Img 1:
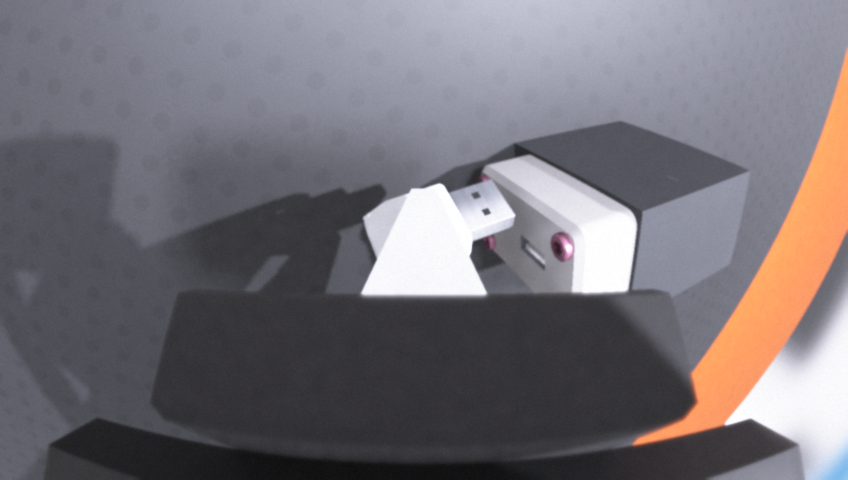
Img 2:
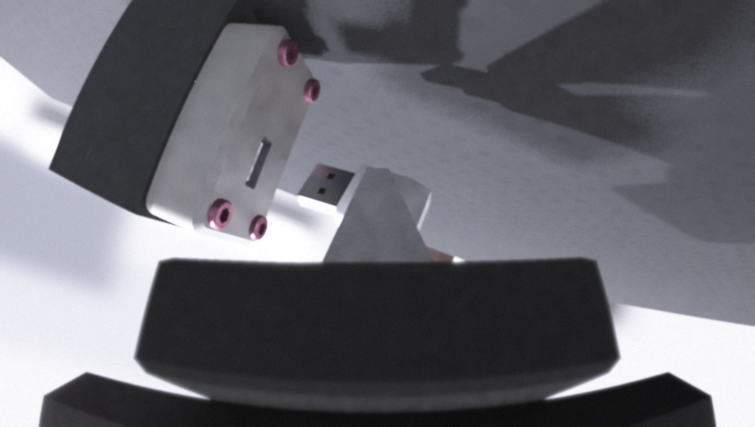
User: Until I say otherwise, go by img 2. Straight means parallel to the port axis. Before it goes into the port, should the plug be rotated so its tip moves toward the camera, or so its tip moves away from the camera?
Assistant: It should be rotated so its tip moves toward the camera.
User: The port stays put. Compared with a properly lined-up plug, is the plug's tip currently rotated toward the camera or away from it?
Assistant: The tip is rotated 2.6° away from the camera.
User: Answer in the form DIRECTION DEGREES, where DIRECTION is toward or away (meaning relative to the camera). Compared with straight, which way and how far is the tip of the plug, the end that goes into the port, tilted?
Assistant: away 2.6
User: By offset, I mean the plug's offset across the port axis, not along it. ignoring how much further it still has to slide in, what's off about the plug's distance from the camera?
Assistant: it's too far
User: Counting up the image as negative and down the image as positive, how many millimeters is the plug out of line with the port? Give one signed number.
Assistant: +2 mm
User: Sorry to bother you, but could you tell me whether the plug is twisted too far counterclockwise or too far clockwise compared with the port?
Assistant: Clockwise
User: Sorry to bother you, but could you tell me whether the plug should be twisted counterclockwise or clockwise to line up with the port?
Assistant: Counterclockwise
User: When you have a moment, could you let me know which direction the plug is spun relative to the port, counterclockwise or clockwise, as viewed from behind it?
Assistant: Clockwise
